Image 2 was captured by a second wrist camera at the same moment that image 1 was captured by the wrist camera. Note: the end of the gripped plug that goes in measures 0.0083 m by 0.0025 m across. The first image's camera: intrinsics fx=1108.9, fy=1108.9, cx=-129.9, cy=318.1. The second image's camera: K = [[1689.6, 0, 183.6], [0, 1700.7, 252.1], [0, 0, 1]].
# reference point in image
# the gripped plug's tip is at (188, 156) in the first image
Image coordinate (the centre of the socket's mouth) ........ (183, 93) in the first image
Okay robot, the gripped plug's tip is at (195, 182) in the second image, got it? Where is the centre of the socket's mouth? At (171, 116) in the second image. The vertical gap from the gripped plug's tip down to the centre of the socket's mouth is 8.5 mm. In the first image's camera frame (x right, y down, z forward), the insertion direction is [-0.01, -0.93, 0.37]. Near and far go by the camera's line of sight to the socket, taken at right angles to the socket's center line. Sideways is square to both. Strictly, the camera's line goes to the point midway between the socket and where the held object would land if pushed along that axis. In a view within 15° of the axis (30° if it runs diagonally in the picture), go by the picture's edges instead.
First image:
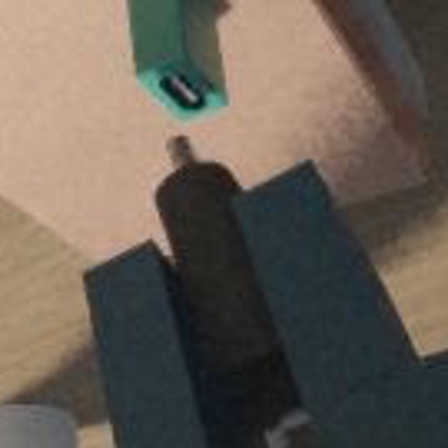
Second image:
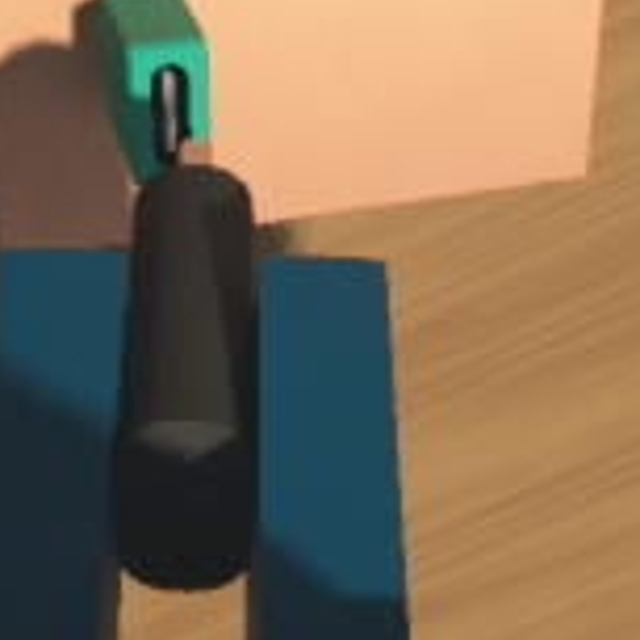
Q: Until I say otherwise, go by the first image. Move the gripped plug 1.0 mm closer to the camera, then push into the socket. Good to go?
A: Not yet. That move goes the wrong way. Swing the gripped plug's tail end 10° left and 13° farther from the camera, pivoting on its tip. Roll it 2° counterclockwise, as seen from its tail end. Shift the gripped plug 1.0 mm farther from the camera. Then push it straight in.

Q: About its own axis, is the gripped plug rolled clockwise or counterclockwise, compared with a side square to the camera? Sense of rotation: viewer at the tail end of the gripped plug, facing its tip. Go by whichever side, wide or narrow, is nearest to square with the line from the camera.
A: Counterclockwise

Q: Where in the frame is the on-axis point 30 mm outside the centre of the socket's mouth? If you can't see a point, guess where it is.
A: (216, 345)

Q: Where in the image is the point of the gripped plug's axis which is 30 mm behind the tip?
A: (276, 387)

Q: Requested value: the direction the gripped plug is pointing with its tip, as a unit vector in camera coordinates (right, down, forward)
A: [-0.10, -0.79, 0.60]

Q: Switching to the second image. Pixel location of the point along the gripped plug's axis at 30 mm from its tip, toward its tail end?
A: (184, 504)

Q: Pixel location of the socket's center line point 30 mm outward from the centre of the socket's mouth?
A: (269, 336)

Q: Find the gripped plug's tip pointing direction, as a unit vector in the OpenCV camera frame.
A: [0.03, -0.65, 0.76]

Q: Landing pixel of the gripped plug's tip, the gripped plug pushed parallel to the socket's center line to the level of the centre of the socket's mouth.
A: (172, 128)

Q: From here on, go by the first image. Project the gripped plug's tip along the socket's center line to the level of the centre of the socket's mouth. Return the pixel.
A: (179, 89)
